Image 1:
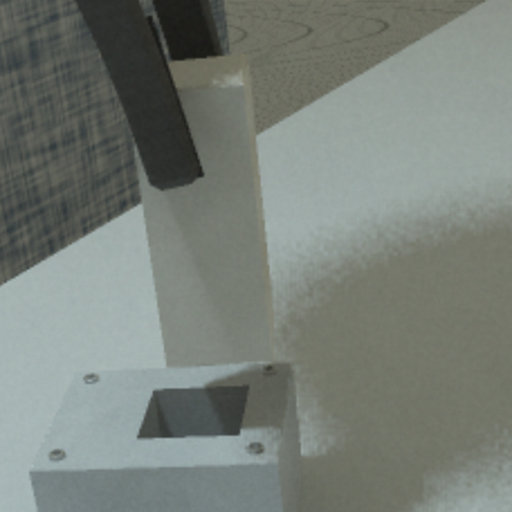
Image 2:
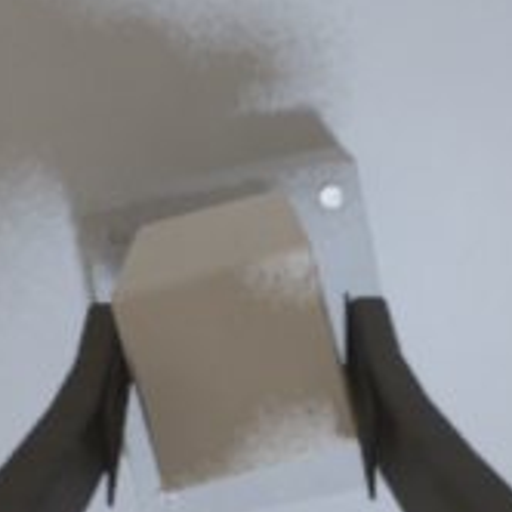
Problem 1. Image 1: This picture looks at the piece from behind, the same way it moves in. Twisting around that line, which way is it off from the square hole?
Counterclockwise.

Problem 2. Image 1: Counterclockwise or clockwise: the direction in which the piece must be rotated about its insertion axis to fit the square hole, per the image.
clockwise

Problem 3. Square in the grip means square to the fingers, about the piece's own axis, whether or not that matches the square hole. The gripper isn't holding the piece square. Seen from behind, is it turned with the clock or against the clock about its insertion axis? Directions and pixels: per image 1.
It's turned against the clock.

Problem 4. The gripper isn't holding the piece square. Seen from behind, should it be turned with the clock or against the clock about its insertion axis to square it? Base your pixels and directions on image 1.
It should be turned with the clock.

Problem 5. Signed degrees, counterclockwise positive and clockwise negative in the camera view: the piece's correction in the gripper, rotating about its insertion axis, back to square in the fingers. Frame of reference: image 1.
-14°

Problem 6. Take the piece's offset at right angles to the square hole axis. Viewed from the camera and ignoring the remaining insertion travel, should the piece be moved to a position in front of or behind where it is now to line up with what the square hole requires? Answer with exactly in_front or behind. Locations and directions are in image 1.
behind

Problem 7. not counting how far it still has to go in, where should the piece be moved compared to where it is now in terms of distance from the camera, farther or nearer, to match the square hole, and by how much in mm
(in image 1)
farther, 1.8 mm

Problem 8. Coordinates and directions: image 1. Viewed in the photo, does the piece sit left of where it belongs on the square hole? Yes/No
No
